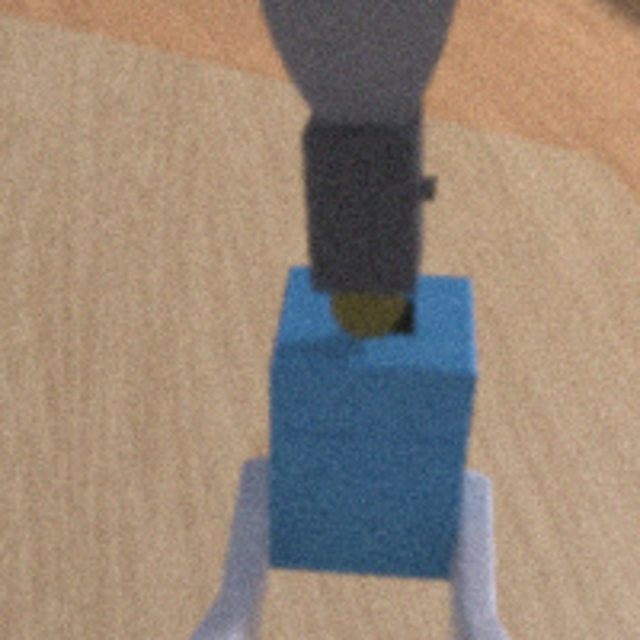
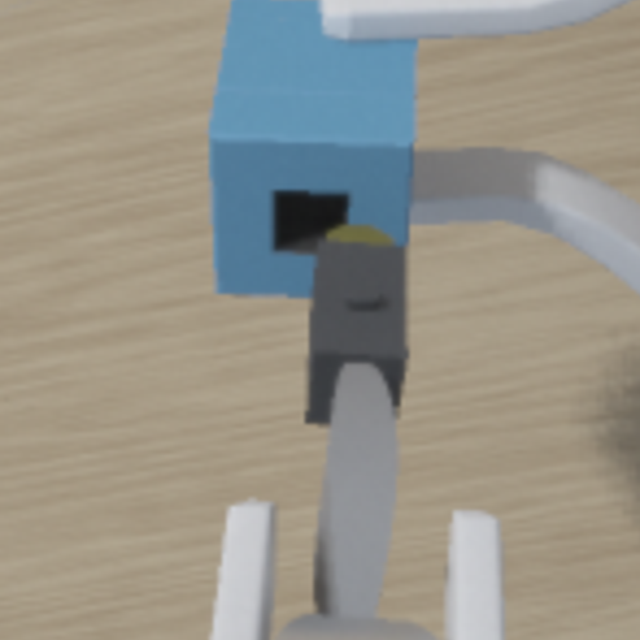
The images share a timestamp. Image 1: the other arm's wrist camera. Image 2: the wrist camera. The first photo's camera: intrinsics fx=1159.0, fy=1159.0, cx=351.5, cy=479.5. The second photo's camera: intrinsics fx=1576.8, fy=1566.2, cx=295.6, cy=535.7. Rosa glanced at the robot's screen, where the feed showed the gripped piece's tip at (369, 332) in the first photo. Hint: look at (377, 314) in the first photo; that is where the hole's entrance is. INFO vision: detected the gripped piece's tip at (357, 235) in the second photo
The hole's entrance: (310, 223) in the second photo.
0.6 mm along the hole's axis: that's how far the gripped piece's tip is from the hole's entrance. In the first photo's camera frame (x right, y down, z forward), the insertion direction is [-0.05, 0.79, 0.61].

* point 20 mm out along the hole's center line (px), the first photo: (393, 90)
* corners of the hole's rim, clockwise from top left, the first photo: (343, 294), (414, 299), (413, 335), (339, 330)
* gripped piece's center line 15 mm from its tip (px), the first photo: (365, 166)
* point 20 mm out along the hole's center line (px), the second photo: (295, 375)
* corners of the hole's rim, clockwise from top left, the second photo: (273, 191), (347, 194), (345, 254), (273, 251)
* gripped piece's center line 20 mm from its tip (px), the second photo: (355, 402)
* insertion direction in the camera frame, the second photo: [0.06, -0.74, 0.67]
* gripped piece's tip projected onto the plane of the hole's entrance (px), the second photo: (357, 230)
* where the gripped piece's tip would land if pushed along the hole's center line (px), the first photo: (369, 338)

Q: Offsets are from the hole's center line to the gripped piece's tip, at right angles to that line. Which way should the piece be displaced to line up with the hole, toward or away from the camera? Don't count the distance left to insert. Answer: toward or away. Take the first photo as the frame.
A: away

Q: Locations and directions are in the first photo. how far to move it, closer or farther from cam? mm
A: farther, 4.2 mm

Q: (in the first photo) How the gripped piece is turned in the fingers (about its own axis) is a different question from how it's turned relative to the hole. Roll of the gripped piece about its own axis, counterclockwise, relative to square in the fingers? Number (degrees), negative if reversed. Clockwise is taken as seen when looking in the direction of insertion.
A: -4

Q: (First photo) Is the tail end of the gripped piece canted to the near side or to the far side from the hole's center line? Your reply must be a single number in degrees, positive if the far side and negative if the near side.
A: -2

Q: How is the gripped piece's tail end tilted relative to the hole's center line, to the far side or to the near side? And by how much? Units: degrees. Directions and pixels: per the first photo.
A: near side, 2 deg

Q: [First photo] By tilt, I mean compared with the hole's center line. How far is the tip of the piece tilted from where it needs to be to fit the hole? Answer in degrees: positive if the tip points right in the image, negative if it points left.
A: +5°

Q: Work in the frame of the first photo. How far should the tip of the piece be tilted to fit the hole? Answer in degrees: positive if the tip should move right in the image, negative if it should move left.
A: -5°

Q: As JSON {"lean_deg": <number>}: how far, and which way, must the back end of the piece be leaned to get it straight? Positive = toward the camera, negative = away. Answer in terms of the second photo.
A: {"lean_deg": 4}

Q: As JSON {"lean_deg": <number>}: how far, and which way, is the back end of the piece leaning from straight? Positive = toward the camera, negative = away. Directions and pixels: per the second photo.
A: {"lean_deg": -4}
